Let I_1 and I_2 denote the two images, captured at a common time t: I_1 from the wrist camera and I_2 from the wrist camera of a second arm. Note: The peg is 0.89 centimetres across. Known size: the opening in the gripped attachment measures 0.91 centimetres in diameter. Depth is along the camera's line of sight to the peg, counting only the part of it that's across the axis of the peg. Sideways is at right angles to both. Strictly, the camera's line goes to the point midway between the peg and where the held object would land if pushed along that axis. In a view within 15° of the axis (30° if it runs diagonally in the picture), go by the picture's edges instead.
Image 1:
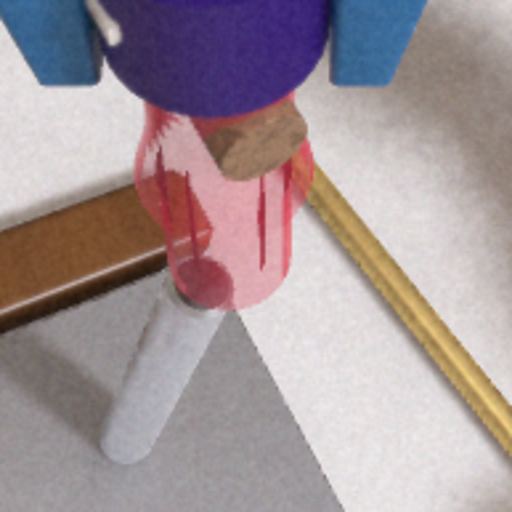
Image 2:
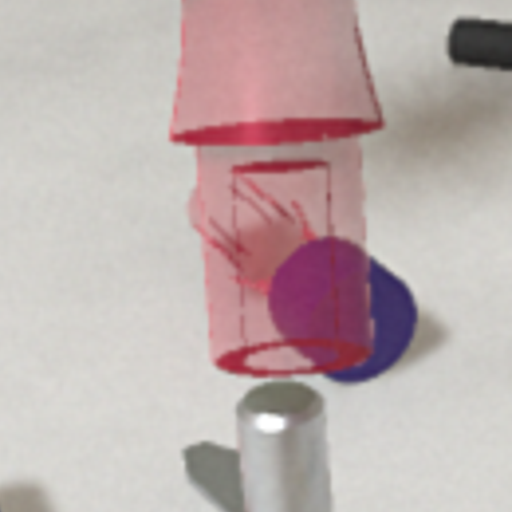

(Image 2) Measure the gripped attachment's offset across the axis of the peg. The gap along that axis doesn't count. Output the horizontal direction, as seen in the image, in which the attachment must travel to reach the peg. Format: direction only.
left

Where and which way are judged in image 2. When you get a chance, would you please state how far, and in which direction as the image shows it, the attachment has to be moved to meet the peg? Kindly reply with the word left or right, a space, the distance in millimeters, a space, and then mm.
left 2 mm

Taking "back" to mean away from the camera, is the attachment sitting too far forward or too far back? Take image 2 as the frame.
too far forward

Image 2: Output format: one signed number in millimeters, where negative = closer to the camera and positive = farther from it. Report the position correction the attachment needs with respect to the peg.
2

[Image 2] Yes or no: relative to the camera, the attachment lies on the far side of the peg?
No

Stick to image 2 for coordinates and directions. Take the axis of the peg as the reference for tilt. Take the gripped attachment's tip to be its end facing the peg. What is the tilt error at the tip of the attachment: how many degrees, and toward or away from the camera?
15° toward the camera
